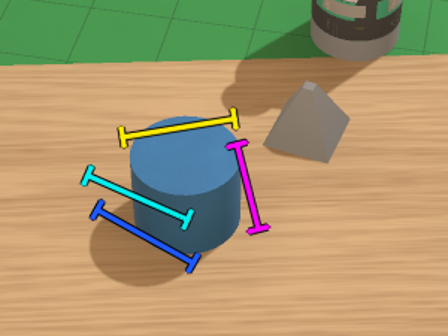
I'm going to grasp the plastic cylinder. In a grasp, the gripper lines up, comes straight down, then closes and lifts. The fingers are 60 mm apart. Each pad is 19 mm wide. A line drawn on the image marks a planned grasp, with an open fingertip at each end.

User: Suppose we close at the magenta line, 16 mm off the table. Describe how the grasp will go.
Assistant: It slips out as the fingers close.
